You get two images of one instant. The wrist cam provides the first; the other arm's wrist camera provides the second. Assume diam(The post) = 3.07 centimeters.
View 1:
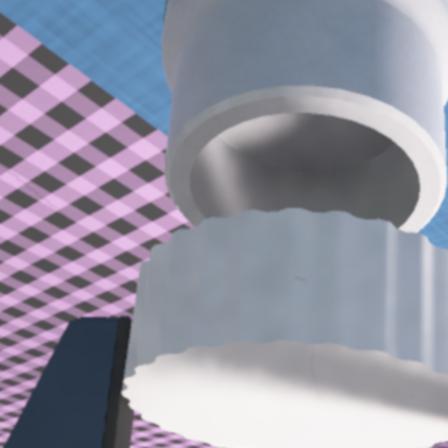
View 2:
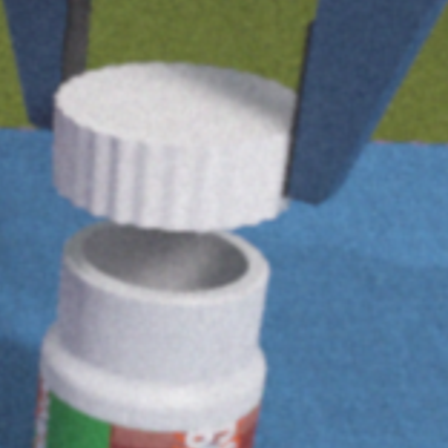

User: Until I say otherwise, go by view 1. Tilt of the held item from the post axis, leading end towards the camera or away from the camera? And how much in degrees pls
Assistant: towards, 2°
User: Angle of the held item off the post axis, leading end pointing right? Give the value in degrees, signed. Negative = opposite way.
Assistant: 1
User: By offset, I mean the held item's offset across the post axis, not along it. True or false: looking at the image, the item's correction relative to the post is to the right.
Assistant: False
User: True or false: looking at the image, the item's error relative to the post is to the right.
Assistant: True
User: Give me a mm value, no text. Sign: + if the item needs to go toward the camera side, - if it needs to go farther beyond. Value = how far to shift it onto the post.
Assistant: 1
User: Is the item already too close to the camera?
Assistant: No
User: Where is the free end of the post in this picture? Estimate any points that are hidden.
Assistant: [305, 194]
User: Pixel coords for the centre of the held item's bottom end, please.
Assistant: [307, 303]
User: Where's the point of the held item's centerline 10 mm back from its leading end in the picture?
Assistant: [301, 392]
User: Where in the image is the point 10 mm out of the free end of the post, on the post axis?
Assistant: [302, 274]
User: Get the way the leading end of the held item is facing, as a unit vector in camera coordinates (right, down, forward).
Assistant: [0.06, -0.95, 0.32]
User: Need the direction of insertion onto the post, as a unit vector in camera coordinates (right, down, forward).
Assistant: [0.03, -0.94, 0.35]
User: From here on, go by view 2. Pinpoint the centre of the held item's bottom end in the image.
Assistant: [173, 180]
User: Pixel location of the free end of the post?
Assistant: [164, 255]
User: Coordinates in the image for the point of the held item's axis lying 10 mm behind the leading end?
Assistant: [178, 116]
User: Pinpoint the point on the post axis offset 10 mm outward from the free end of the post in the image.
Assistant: [172, 194]
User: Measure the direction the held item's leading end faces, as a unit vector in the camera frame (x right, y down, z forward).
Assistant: [0.01, 0.89, 0.46]
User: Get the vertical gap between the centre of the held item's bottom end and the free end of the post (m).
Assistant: 0.013 m
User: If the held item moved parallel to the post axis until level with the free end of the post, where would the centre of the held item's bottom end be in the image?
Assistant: [163, 259]
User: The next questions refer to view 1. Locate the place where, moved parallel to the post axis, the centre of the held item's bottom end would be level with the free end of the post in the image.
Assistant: [310, 202]
